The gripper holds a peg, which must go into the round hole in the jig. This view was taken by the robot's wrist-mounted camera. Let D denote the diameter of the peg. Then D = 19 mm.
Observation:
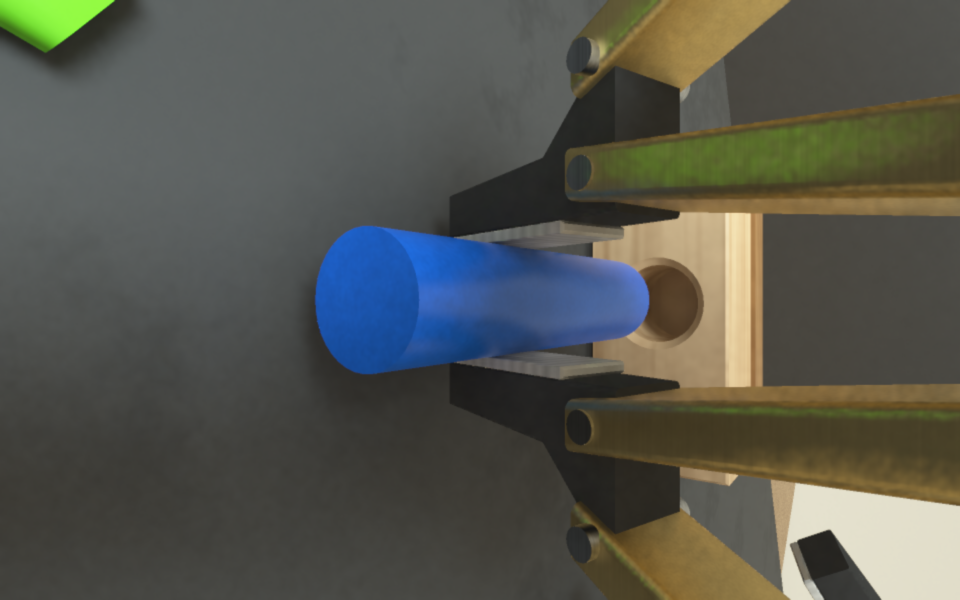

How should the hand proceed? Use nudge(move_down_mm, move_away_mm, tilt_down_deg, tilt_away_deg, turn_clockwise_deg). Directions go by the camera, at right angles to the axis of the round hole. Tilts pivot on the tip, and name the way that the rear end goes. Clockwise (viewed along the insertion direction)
nudge(1.0, -2.3, 0, 0, 0)
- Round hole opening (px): (655, 303)
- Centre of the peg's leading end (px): (610, 300)
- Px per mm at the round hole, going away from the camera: 3.6
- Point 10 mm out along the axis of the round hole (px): (643, 303)
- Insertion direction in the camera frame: [0.58, 0.00, 0.81]
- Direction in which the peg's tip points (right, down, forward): [0.58, 0.00, 0.81]
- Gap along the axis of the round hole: 26.5 mm
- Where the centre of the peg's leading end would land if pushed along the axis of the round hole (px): (647, 299)
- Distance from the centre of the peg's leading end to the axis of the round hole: 2.5 mm
